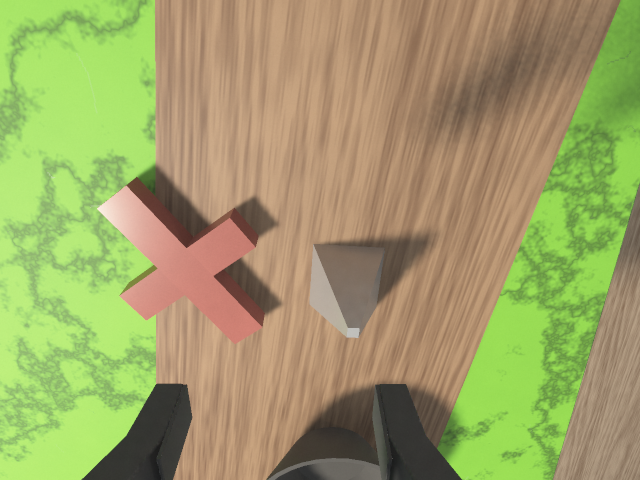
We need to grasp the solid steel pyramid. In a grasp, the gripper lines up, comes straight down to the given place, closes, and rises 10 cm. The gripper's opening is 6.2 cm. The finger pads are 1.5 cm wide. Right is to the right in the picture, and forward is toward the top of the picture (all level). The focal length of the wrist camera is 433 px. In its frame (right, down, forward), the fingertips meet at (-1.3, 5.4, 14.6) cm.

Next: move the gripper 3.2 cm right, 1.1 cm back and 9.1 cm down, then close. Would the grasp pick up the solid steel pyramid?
No.

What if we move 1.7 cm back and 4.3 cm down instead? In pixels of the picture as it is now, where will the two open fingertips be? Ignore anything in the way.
(220, 353) and (359, 354)

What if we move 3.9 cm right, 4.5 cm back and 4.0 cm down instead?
(309, 404) and (441, 404)

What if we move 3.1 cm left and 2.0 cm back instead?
(111, 443) and (285, 443)

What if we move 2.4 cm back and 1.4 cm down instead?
(207, 417) and (365, 417)

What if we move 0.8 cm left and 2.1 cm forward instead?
(154, 352) and (351, 352)

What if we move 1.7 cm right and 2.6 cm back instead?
(247, 452) and (417, 451)

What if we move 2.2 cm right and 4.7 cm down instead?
(268, 316) and (409, 316)
